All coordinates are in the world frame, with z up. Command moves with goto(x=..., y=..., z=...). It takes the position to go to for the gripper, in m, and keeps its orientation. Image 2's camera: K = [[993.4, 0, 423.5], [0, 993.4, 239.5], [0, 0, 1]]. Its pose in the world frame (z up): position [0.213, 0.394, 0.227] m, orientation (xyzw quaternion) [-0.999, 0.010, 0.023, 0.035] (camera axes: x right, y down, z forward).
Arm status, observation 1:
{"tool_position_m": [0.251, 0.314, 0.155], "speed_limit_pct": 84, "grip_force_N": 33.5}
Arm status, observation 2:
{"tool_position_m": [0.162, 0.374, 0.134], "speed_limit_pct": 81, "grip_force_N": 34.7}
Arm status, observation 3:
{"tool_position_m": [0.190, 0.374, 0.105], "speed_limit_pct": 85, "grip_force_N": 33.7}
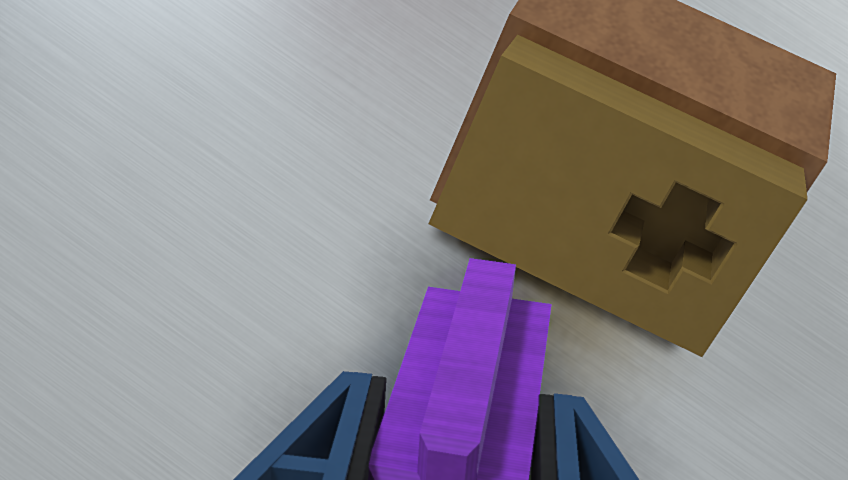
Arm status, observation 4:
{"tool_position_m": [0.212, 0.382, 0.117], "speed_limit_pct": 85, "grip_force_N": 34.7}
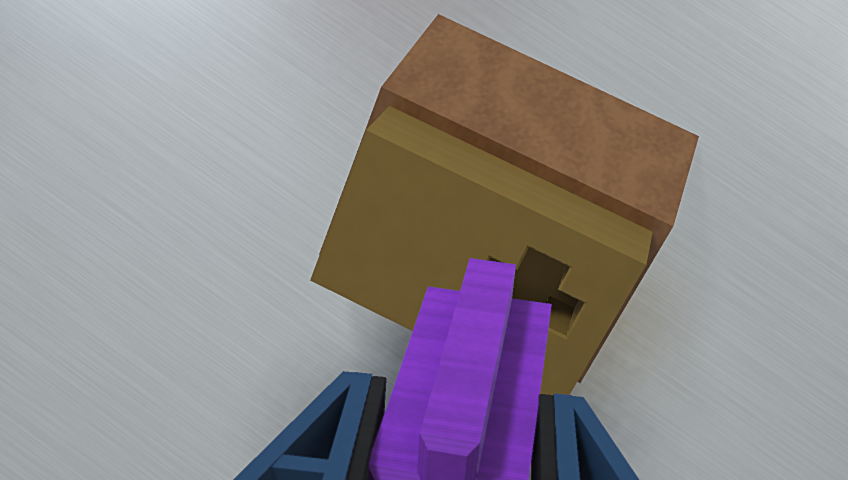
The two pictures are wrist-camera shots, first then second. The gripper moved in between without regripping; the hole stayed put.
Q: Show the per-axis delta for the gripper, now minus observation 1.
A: [-0.039, 0.068, -0.038]
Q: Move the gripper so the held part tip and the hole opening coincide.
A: goto(x=0.220, y=0.384, z=0.075)
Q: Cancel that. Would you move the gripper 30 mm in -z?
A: goto(x=0.212, y=0.382, z=0.087)
